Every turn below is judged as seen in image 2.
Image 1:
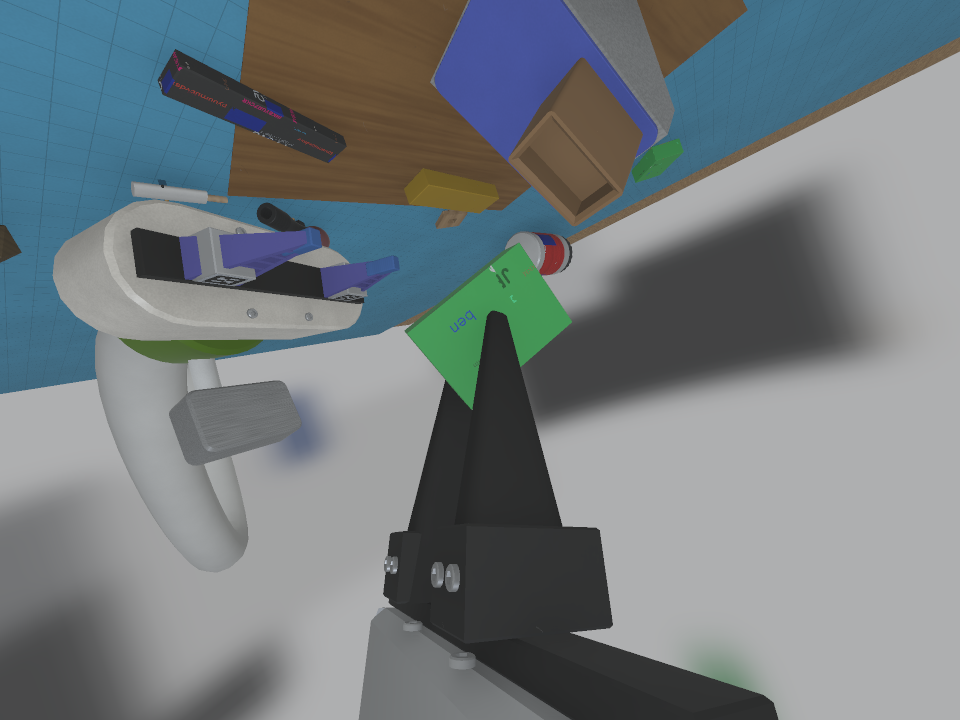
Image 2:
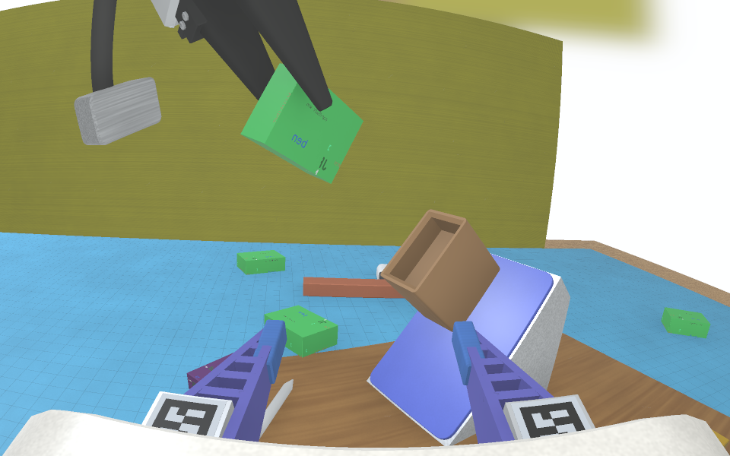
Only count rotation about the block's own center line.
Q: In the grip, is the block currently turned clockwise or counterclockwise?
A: clockwise
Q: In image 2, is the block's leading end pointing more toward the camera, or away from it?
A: away
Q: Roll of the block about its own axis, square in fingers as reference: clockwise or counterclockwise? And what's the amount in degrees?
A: clockwise, 19 degrees
